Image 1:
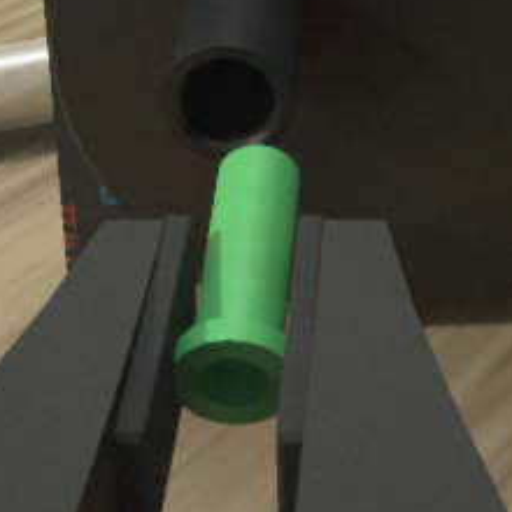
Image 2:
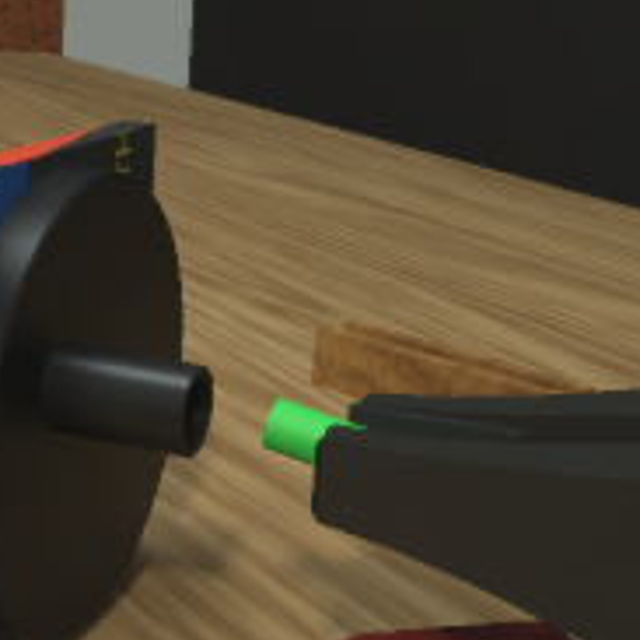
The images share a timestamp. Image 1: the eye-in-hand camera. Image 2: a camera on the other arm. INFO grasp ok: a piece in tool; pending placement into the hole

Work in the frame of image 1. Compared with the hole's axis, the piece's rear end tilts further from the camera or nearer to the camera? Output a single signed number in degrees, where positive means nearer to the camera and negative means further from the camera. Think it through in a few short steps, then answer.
Leading end at (259, 175)
20 mm back along its center line: (234, 369)
If it were straight, that would be at (234, 336)
The difference has a component of 35.9 px further from the camera
At about 10.55 px/mm, that's 35.9 / 10.55 = 3.4 mm
Its rear end leans asin(3.4 / 20) = 10° that way, so its leading end points nearer to the camera
Answer: -10
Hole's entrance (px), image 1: (227, 105)
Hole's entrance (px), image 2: (197, 412)
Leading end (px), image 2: (273, 423)
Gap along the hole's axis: 9.8 mm
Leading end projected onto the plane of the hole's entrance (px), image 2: (207, 410)
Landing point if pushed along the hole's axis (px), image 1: (268, 113)
